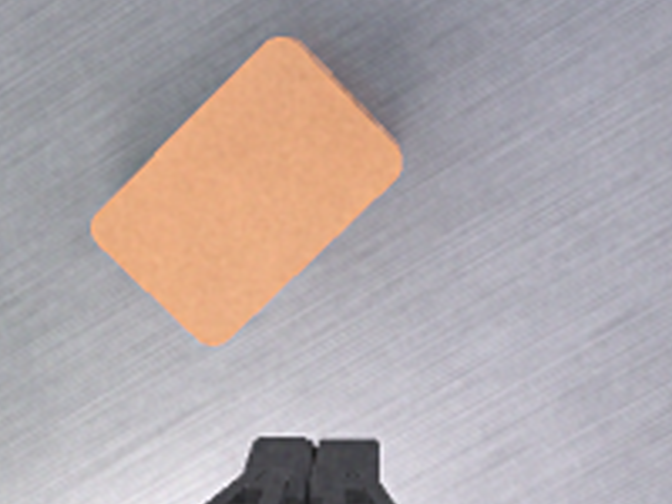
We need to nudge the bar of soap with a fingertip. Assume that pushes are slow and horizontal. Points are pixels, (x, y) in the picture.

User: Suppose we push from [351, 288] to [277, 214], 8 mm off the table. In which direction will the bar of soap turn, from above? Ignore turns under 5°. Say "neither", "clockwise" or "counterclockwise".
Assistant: neither
